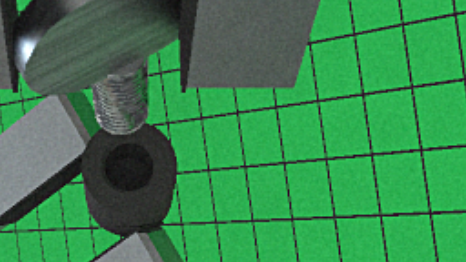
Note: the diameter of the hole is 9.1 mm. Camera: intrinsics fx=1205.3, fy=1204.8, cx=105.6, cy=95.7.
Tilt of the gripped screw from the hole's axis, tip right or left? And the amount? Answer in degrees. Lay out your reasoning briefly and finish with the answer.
Tip at [121, 111]
20 mm back along its center line: [117, 40]
If it were straight, that would be at [120, 67]
The difference has a component of 3.1 px left
At about 7.76 px/mm, that's 3.1 / 7.76 = 0.4 mm
Its tail end leans asin(0.4 / 20) = 1° that way, so its tip points right
=> 1° right
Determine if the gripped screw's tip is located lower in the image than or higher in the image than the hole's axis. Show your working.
Tip at [121, 111], hole at [129, 165]
Gap along the axis ≈ 49.3 mm
Pushed straight in, it lands at [122, 187]
Its miss has a component of 22.0 px down in the image
Scale that way ≈ 5.31 px/mm
Offset = 22.0 / 5.31 = 4.1 mm
=> Lower
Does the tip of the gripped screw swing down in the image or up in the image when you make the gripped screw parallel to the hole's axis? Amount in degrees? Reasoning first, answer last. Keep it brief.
Tip at [121, 111]
20 mm back along its center line: [117, 40]
If it were straight, that would be at [120, 67]
The difference has a component of 27.7 px up in the image
At about 7.33 px/mm, that's 27.7 / 7.33 = 3.8 mm
Its tail end leans asin(3.8 / 20) = 11° that way, so its tip points down in the image
=> 11° up
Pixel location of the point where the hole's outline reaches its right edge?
[153, 165]
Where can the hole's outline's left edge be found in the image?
[104, 165]
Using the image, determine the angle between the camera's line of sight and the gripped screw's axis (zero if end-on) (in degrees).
27
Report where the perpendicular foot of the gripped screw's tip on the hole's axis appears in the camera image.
[129, 84]
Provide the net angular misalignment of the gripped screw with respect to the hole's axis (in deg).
11
